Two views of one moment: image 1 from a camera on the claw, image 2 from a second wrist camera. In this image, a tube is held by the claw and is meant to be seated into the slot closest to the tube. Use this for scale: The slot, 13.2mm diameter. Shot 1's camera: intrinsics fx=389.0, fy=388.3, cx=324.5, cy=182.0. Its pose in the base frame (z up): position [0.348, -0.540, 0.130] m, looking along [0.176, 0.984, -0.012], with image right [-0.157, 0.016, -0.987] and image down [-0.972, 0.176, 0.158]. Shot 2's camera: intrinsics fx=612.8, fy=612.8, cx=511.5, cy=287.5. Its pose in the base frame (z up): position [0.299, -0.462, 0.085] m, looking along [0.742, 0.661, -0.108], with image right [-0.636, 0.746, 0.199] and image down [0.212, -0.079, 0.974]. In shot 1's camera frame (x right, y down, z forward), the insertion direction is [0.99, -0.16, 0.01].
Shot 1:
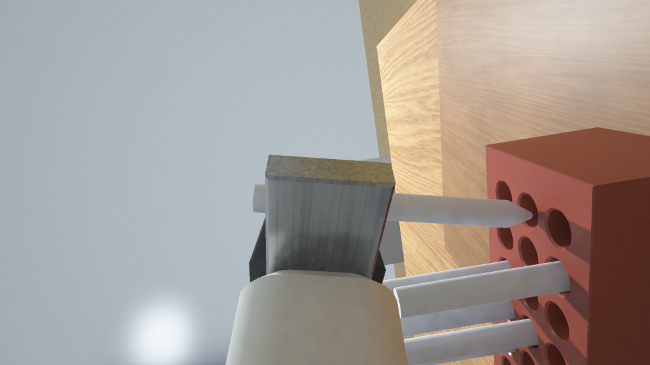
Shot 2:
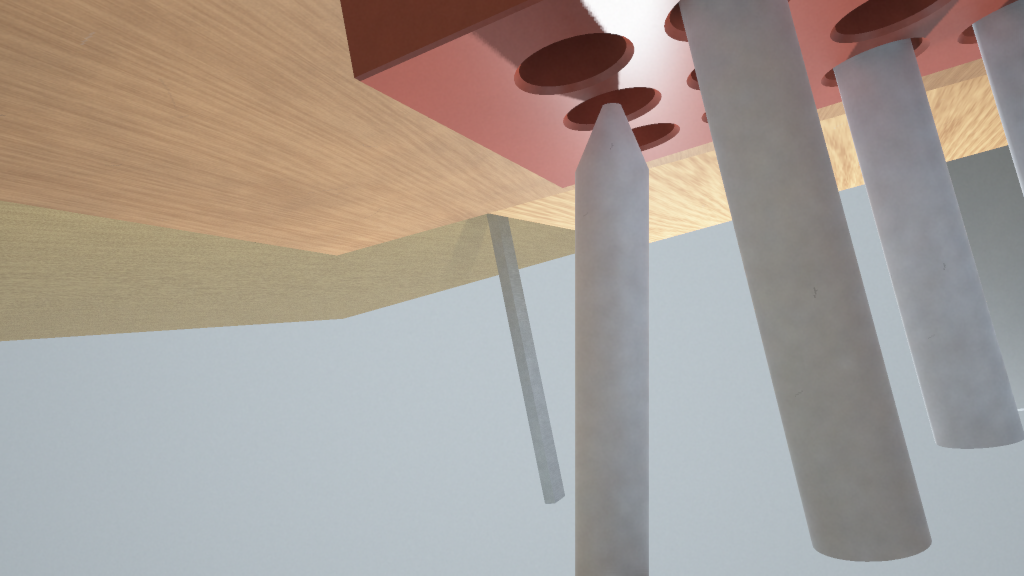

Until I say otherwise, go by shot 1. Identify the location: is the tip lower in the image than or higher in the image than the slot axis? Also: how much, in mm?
1.9 mm lower
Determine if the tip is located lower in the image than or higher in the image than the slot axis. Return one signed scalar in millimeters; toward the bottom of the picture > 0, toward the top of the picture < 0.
1.9
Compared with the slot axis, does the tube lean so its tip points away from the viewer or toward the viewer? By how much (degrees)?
4° away
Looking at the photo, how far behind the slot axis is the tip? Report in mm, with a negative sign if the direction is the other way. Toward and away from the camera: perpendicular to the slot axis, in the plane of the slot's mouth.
-2.5
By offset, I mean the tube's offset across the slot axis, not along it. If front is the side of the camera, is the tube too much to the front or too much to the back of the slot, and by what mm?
Too much to the front, 2.5 mm.
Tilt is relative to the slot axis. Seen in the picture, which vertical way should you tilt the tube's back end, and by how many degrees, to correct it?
Down, 12°
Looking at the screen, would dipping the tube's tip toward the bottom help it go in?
No
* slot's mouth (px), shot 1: [527, 211]
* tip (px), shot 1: [530, 215]
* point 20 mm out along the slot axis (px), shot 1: [476, 219]
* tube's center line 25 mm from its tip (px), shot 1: [466, 211]
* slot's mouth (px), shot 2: [611, 110]
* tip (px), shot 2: [611, 105]
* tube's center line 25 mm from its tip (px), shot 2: [611, 280]
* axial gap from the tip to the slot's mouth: 0.4 mm
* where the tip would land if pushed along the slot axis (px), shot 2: [611, 102]
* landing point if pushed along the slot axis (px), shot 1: [531, 215]
